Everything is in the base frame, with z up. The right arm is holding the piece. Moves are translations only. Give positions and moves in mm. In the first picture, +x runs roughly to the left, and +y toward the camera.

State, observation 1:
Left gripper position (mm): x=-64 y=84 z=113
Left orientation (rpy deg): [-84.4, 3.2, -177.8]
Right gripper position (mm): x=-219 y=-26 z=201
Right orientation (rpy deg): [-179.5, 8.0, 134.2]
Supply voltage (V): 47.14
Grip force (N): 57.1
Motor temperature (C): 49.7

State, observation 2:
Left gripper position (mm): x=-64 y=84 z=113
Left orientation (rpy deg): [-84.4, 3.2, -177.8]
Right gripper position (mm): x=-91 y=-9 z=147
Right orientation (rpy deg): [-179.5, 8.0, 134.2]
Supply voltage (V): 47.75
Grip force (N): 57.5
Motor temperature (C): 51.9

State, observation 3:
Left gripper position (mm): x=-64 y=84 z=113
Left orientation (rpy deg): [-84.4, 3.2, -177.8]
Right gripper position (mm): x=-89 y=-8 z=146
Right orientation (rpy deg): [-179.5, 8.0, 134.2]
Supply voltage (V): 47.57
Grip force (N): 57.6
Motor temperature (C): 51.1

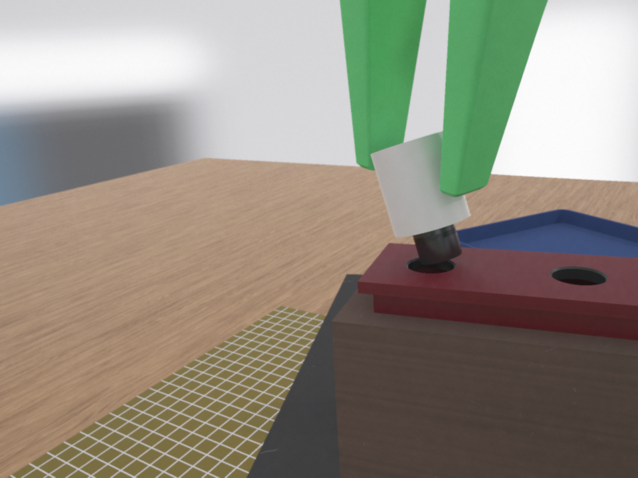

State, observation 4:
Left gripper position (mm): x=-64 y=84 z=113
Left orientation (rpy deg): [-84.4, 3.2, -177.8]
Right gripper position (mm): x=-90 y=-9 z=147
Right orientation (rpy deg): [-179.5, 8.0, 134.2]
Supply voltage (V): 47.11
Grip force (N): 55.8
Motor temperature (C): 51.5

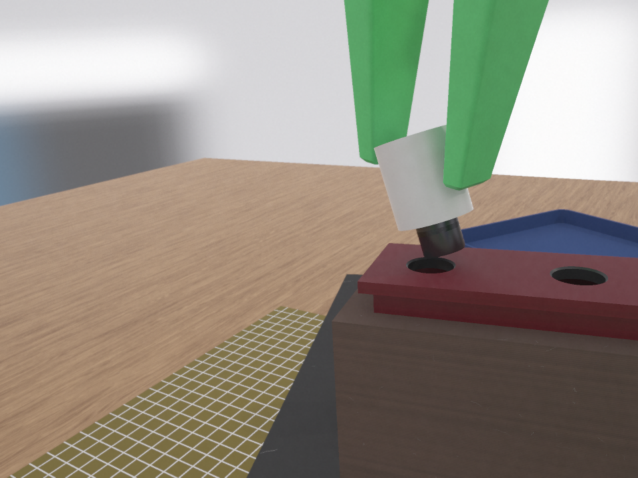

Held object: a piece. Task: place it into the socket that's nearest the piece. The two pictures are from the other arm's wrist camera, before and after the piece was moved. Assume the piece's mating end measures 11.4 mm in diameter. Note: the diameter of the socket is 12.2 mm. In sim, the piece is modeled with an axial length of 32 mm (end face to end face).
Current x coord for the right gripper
-90

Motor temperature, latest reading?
51.5 C
